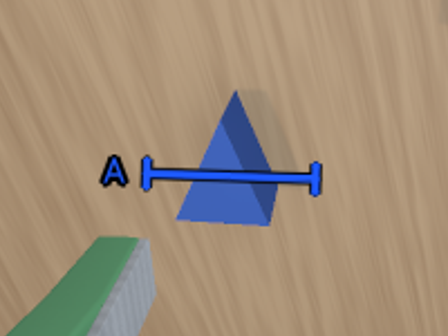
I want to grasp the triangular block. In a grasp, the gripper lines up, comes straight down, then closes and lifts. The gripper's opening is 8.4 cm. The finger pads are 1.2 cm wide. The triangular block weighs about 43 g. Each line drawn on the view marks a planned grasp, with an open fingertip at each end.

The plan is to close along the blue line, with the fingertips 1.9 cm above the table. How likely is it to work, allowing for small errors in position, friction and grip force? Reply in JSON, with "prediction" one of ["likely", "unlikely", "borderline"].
{"prediction": "likely"}
